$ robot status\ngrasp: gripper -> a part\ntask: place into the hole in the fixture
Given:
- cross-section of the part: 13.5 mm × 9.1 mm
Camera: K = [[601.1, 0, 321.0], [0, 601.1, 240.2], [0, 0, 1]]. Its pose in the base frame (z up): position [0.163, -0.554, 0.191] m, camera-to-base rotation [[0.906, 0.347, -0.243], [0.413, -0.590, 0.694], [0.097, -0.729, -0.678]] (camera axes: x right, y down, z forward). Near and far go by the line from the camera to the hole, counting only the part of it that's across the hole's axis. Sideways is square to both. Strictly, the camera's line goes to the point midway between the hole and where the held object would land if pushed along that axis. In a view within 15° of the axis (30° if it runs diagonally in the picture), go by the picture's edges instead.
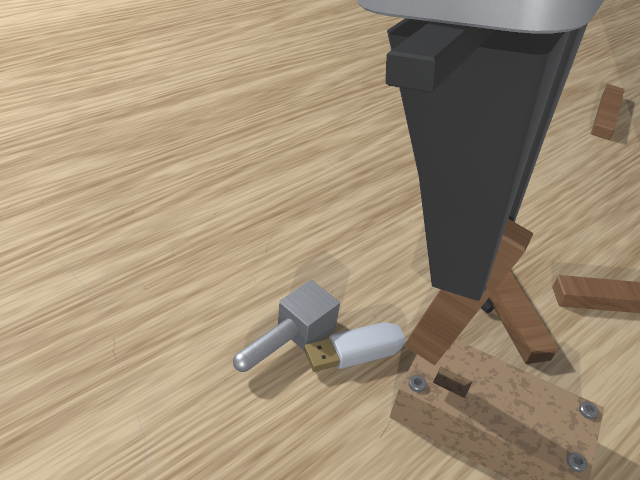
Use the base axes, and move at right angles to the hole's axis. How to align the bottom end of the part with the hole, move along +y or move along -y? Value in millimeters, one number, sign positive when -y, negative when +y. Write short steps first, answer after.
Move right ≈ 15.1 mm, along [1.00, -0.01, 0.00]
Move farther from the camera ≈ 2.7 mm, along [0.01, 1.00, 0.00]
y: 15.1 × -0.01 + 2.7 × 1.0 = 2.5 mm
Answer: -2.5
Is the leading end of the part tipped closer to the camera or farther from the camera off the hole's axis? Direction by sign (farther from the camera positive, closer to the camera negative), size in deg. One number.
4
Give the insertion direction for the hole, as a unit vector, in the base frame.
[0.00, 0.00, -1.00]
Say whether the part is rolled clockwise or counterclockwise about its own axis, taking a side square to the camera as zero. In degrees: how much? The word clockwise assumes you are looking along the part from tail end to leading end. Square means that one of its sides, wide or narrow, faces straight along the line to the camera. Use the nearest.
counterclockwise, 6°
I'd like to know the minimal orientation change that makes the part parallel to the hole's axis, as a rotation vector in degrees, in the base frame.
[-4, -10, 0]
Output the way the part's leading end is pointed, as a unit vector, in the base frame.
[-0.17, 0.07, -0.98]
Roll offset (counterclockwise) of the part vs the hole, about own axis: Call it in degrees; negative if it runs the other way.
-1
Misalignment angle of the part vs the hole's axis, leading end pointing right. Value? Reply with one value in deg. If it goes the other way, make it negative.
-10
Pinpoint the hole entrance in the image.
(452, 382)
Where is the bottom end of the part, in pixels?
(423, 348)
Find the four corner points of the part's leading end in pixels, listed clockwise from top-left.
(413, 333), (440, 349), (432, 363), (405, 346)
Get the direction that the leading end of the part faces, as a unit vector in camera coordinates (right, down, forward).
[-0.22, 0.62, 0.75]
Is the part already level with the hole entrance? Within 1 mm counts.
no
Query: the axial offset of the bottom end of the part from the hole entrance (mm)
15.5 mm
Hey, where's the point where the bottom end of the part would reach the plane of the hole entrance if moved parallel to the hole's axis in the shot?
(415, 371)
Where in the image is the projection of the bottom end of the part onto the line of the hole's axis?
(462, 358)
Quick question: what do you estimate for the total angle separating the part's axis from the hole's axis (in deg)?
11°
